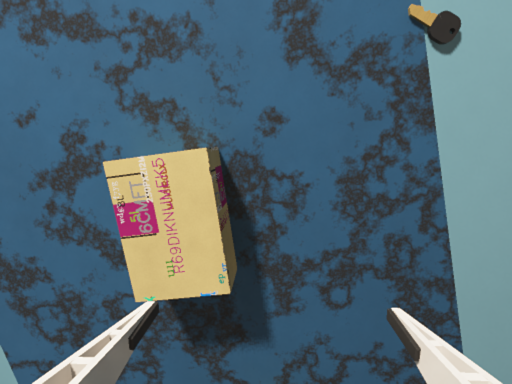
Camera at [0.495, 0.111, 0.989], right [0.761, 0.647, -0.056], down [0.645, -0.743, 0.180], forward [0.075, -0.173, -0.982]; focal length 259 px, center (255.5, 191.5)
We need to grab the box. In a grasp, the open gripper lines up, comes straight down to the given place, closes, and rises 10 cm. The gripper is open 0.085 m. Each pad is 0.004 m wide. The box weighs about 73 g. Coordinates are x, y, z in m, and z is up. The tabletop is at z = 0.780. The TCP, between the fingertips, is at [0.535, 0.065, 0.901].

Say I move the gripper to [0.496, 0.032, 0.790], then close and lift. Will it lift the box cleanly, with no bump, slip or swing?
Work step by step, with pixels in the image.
Open fingertips: [154, 220] and [258, 221]
Their height above the table: 0.010 m
Way in: a finger hits the box at [135, 235].
Answer: No
